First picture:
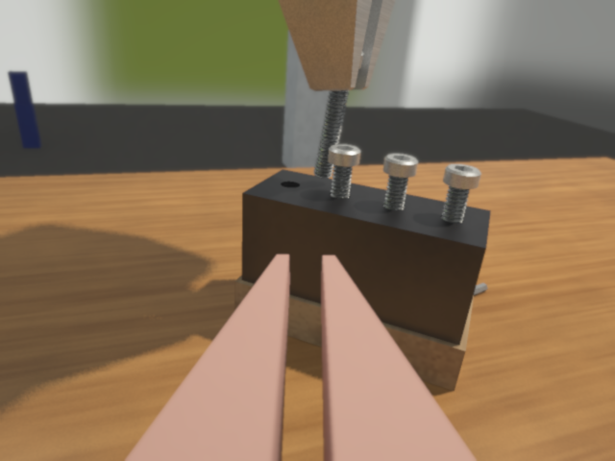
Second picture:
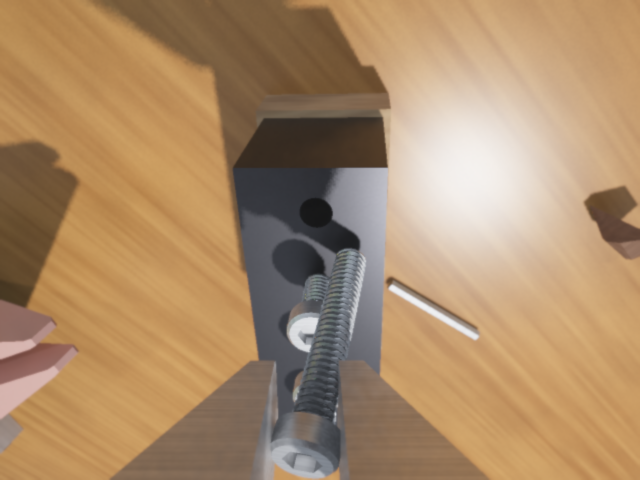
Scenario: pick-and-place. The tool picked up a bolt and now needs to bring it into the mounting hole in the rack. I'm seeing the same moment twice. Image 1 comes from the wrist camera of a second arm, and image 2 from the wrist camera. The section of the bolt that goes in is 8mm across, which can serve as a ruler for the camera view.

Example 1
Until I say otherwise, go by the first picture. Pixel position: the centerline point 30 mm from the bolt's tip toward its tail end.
(335, 107)
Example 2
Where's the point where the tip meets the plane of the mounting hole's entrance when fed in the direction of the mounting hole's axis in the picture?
(321, 183)
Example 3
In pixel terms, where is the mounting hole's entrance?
(290, 184)
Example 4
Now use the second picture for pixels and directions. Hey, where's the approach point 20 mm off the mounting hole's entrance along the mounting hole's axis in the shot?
(307, 256)
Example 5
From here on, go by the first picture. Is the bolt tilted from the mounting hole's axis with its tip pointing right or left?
Left
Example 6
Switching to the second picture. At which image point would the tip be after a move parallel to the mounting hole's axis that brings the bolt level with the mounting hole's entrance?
(351, 250)
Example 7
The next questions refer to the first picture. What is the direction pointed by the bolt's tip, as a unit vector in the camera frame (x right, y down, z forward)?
[-0.16, 0.80, 0.58]
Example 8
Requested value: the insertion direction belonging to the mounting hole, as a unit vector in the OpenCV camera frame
[-0.07, 0.90, 0.43]
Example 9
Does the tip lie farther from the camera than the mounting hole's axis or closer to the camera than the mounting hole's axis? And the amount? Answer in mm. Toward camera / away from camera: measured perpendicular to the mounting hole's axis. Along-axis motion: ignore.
Farther, 4 mm
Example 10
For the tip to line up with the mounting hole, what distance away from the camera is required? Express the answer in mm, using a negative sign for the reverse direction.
-4
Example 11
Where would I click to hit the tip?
(322, 174)
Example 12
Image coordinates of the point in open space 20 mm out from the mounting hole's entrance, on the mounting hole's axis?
(292, 137)
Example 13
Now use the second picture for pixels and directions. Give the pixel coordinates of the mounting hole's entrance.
(316, 213)
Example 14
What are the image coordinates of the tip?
(351, 259)
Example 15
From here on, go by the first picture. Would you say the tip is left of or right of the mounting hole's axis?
Right
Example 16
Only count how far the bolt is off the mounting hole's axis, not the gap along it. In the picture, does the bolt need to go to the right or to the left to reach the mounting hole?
It needs to go to the left.
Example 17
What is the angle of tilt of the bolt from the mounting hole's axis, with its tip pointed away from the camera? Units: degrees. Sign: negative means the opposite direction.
10
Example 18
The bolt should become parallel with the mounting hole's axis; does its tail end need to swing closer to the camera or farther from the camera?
Farther
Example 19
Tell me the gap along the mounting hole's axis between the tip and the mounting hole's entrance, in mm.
4 mm
